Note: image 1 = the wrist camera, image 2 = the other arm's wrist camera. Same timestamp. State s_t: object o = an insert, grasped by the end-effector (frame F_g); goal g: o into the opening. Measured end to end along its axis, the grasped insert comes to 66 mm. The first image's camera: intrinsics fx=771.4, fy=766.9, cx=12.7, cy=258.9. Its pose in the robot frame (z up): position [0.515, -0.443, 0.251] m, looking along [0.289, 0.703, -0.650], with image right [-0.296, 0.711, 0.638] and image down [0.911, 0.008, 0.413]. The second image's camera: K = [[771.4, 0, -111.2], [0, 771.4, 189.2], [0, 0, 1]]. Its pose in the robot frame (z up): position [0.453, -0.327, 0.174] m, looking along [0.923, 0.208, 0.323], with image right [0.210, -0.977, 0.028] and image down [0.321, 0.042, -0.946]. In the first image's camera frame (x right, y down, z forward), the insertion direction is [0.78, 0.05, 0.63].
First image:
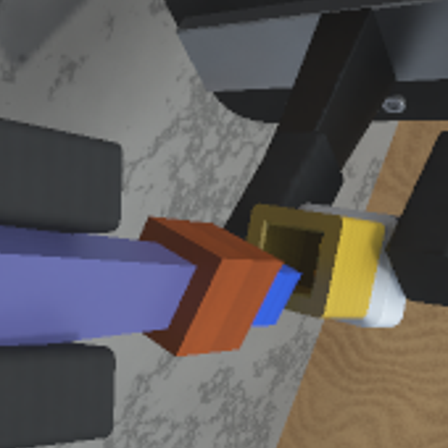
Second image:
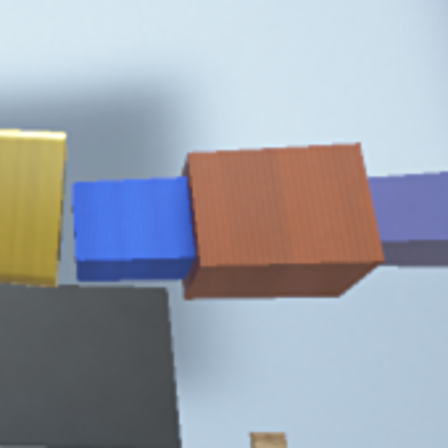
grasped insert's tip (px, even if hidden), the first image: [264, 285]
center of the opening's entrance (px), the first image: [286, 258]
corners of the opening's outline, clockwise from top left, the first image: [266, 223], [321, 233], [308, 295], [254, 282]
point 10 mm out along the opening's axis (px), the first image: [249, 255]
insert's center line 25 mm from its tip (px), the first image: [177, 285]
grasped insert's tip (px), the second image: [74, 233]
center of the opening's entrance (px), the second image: [61, 213]
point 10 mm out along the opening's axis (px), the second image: [156, 220]
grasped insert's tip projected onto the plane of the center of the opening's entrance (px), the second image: [61, 232]
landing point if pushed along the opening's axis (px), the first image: [270, 285]

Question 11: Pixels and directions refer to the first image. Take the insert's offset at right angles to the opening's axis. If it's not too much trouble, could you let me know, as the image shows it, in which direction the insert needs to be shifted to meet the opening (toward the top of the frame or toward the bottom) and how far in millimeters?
Toward the top of the frame, 4.5 mm

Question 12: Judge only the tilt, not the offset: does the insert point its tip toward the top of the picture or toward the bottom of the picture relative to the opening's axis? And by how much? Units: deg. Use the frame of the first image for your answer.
1° up

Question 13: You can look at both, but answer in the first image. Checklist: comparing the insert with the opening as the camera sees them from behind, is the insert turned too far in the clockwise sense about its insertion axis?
Yes

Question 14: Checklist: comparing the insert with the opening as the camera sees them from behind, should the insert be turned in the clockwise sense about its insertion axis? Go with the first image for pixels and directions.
No

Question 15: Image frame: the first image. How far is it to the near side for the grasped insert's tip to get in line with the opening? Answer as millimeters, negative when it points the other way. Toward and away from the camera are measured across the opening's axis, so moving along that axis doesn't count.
2.5

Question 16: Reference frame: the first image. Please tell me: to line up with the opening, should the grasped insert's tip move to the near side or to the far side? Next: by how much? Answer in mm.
2.5 mm to the near side

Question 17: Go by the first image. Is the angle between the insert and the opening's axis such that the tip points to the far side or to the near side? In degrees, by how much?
6° to the far side

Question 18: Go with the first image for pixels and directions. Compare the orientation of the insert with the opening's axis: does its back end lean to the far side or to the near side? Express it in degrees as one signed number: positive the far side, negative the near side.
-6

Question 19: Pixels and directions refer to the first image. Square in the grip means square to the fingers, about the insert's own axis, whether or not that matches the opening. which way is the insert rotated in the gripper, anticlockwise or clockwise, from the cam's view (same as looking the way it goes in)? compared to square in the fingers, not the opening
clockwise
